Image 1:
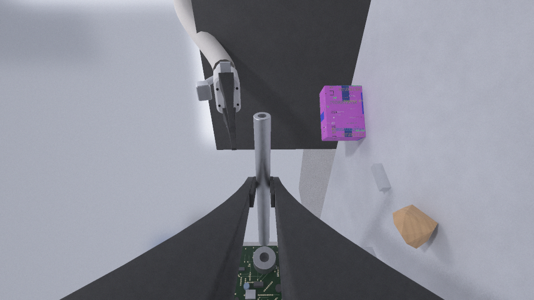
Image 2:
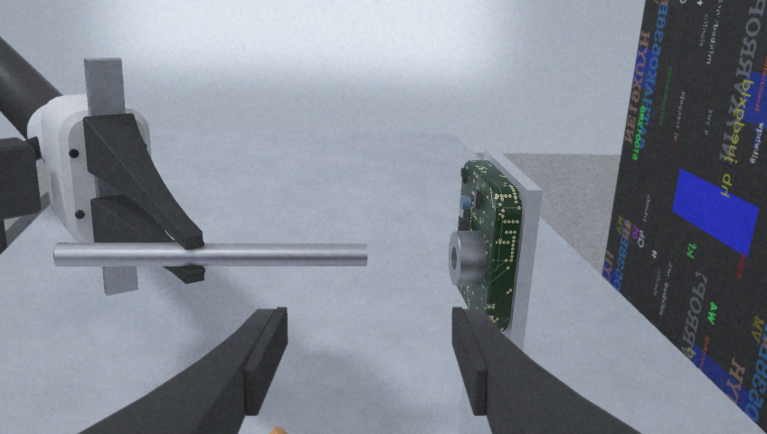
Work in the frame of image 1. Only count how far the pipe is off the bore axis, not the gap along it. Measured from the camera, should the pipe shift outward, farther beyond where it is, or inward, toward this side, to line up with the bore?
Outward

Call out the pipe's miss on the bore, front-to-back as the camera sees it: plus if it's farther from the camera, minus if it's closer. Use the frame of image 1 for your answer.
-3.9 mm

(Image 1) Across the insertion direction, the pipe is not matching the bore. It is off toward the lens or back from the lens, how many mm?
Toward the lens, 3.9 mm.
